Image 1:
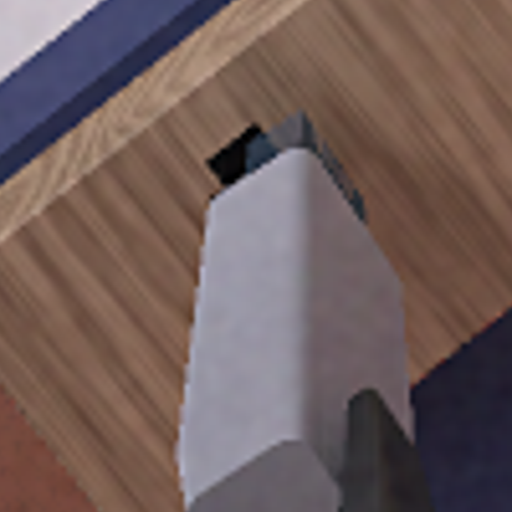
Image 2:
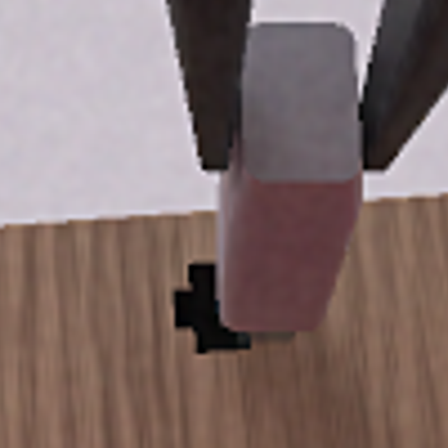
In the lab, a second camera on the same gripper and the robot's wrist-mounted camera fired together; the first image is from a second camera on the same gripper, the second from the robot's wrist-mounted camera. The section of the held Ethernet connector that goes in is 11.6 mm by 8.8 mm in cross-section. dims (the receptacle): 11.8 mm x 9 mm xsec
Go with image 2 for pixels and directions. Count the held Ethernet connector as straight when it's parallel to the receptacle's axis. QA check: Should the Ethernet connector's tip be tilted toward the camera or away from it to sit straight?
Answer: The tip should be tilted 2° toward the camera.
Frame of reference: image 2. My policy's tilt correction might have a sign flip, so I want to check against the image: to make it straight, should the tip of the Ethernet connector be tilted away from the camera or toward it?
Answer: The tip should be tilted toward the camera.
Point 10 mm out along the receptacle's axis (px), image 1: [261, 233]
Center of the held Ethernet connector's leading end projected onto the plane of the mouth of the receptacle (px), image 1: [306, 158]
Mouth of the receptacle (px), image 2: [218, 306]
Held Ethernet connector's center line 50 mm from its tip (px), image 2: [294, 131]
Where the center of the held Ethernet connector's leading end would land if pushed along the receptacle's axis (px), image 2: [261, 305]
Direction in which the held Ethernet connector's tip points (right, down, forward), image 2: [-0.02, 0.36, 0.93]
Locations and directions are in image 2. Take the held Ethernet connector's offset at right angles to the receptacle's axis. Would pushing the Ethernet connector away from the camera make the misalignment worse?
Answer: Yes
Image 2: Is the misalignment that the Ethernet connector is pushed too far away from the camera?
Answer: Yes
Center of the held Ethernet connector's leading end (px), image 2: [262, 297]
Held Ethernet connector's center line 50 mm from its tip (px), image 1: [299, 494]
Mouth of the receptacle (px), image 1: [265, 186]
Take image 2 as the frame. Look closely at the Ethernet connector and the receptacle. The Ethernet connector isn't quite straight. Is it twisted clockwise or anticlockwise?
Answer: clockwise
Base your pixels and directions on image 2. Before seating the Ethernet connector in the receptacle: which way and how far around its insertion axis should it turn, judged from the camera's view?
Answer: counterclockwise 5°
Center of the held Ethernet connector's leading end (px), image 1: [306, 171]
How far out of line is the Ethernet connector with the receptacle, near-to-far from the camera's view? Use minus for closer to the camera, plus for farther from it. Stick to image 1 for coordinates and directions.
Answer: -3 mm
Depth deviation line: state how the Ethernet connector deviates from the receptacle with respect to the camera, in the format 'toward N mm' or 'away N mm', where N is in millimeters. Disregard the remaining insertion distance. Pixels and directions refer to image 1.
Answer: toward 3 mm
